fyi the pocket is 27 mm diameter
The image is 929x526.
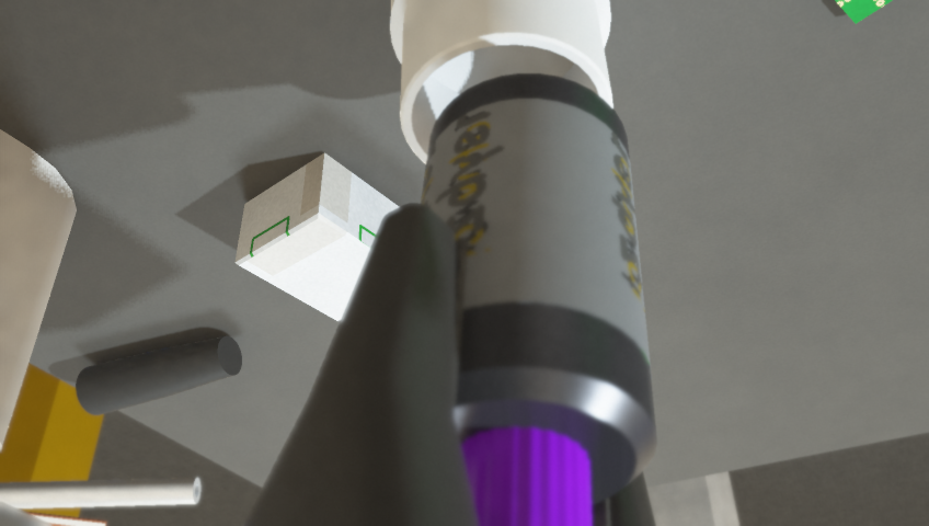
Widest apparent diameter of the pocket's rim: 191 px
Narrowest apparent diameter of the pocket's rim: 137 px
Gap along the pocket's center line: 9.2 mm
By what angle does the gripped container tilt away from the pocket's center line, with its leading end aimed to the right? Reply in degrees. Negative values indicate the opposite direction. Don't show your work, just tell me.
4
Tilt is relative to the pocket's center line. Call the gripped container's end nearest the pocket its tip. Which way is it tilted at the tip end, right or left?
right
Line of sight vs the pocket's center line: 45°
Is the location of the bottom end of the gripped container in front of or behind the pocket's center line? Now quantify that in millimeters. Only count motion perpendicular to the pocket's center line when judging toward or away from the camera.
In front, 4.1 mm
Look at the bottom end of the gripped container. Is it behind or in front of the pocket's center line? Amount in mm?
In front, 4.1 mm
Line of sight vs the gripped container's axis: 40°
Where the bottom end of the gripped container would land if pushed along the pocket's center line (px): [523, 97]
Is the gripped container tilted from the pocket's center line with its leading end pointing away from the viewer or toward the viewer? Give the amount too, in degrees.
Away, 6°
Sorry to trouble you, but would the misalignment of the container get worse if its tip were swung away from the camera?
Yes
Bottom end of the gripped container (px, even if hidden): [527, 145]
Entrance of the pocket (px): [506, 119]
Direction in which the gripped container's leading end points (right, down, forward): [0.06, -0.74, 0.67]
